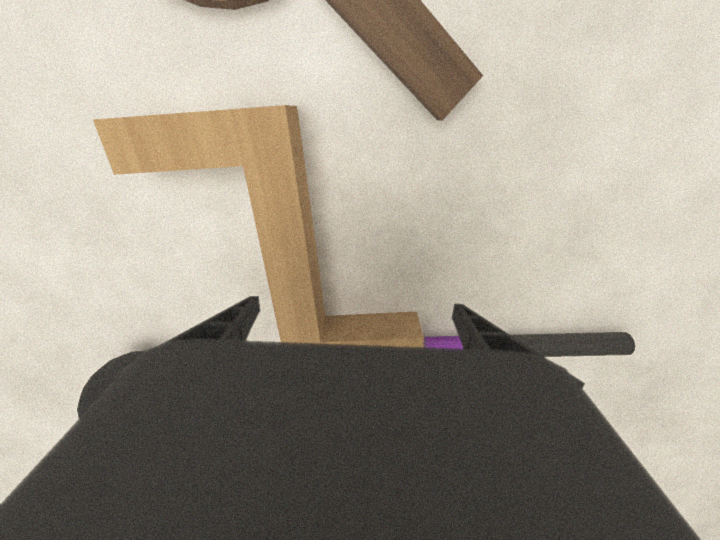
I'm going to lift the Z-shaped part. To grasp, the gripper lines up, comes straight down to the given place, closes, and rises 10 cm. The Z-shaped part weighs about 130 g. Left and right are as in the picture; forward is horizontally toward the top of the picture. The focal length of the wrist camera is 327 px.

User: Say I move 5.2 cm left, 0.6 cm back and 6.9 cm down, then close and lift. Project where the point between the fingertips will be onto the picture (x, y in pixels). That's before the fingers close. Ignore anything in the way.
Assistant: [268, 250]

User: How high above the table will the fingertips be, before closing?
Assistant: 1.9 cm

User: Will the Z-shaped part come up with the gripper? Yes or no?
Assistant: Yes

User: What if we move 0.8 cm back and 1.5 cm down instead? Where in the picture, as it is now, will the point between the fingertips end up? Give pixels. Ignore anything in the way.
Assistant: [357, 303]

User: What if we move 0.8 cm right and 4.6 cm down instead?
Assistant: [373, 257]

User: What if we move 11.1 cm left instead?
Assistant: [65, 305]

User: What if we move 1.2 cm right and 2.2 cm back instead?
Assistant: [385, 354]

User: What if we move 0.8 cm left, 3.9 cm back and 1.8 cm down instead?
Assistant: [341, 355]

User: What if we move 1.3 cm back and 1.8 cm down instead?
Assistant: [357, 309]

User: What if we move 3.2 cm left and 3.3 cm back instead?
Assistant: [281, 372]
